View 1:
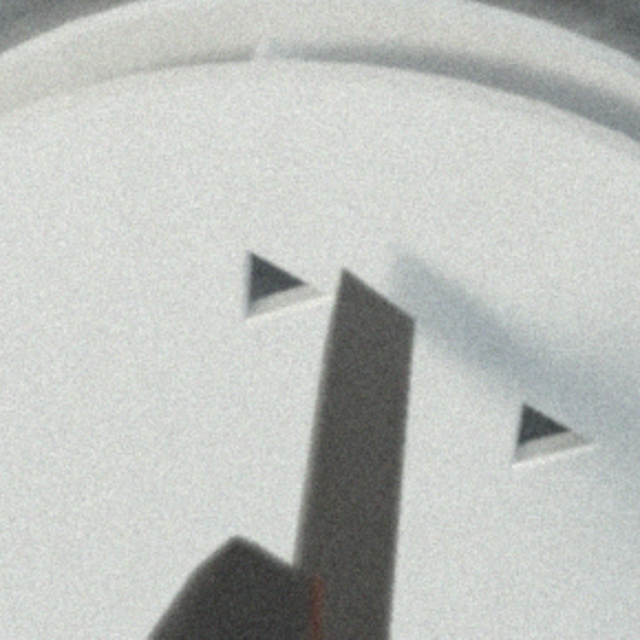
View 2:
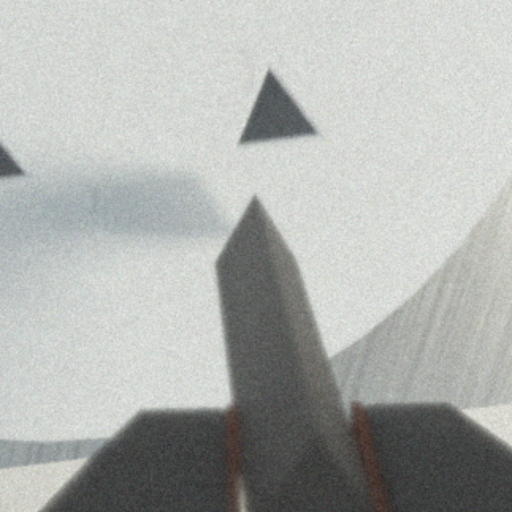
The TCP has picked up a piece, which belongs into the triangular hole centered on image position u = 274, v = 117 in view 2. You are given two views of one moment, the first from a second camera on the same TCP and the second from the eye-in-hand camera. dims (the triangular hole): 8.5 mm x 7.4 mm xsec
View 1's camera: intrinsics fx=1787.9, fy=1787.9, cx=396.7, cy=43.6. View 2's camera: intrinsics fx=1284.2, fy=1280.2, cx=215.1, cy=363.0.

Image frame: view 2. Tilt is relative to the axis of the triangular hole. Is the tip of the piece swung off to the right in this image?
No.
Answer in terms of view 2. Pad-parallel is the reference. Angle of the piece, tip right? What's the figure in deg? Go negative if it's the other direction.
-2
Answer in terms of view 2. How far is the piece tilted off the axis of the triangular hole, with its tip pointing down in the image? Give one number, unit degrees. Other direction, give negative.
-5
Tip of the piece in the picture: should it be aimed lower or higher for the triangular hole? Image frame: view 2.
lower
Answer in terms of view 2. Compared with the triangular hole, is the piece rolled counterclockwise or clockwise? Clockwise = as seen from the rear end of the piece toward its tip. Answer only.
Clockwise
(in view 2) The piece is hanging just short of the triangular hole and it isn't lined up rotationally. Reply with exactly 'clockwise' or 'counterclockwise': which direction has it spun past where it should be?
clockwise
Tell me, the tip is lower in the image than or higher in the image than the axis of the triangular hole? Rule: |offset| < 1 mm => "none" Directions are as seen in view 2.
Lower
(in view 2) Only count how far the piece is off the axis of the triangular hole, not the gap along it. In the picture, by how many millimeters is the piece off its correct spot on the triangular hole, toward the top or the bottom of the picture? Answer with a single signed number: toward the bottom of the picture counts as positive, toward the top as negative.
+10.8 mm
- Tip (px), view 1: [360, 309]
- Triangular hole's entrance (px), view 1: [273, 291]
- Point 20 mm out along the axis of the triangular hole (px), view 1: [239, 461]
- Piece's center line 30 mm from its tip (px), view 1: [327, 581]
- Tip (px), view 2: [255, 238]
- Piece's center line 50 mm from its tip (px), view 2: [309, 471]
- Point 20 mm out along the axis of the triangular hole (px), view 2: [283, 144]
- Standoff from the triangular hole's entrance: 8.5 mm
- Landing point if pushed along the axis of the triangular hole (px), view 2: [253, 221]
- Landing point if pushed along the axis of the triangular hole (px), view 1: [370, 241]
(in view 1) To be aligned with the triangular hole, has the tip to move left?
Yes
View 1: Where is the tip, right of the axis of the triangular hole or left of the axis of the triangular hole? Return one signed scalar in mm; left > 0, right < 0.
-7.7
